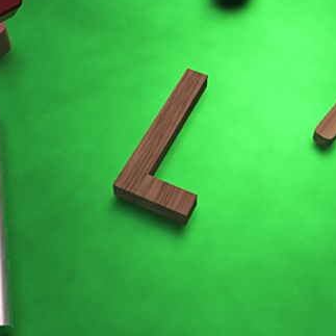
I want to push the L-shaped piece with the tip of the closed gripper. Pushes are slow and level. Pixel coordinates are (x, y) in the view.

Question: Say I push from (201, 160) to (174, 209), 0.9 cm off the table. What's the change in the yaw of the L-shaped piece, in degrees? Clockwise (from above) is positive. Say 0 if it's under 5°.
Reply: 12
